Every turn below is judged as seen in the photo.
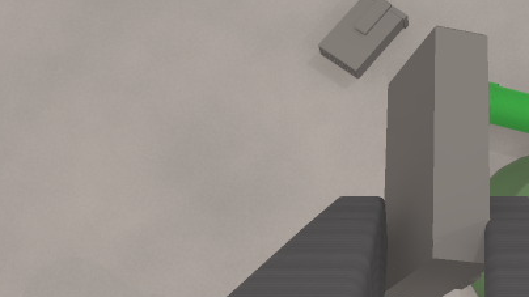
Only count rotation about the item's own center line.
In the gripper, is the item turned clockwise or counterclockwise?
clockwise
